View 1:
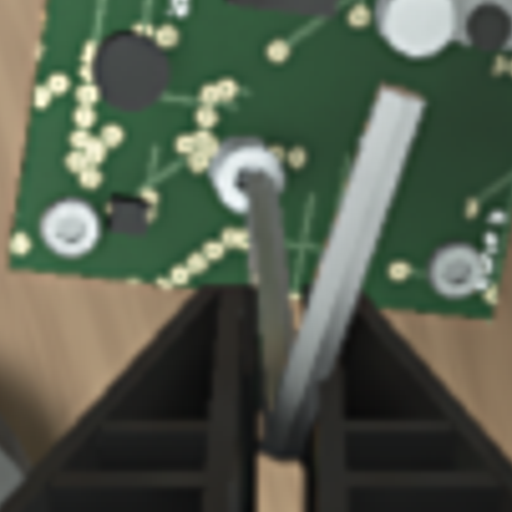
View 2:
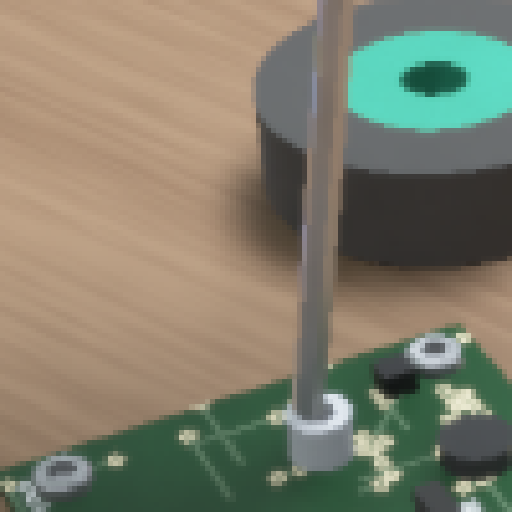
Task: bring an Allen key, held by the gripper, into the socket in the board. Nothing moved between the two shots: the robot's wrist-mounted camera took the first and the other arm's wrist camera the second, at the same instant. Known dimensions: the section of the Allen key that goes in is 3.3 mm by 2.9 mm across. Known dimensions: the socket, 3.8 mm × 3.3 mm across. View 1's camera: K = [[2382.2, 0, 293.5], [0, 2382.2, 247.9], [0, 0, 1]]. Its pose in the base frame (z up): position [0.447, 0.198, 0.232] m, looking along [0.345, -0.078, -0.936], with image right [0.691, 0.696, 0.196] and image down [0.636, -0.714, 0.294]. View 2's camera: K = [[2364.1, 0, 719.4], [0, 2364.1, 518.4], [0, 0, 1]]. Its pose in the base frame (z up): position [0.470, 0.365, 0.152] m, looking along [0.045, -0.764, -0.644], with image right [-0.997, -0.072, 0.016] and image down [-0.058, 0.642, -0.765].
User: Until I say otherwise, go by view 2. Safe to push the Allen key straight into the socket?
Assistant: Not yet. Swing the Allen key's rear end 9° to the left and 3° toward the viewer, pivoting on its tip. Twist it 8° anticlockwise, as seen from its rear end. Move the Allen key 1.0 mm to the right. Then guide it straight in.
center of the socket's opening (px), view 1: (250, 180)
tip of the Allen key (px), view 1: (260, 185)
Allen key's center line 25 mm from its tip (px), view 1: (266, 251)
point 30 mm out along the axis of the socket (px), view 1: (312, 271)
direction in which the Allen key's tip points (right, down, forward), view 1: [-0.04, -0.26, 0.96]
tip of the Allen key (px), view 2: (307, 410)
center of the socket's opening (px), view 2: (317, 412)
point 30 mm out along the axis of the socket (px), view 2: (286, 152)
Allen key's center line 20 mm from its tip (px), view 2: (320, 235)
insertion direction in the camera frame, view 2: [-0.02, 0.76, 0.64]
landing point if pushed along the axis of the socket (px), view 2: (307, 413)
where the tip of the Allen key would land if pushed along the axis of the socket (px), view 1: (259, 184)

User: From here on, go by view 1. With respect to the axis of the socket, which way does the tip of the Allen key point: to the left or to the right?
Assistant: right

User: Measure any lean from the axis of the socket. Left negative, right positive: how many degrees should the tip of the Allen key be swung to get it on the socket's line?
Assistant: -9°
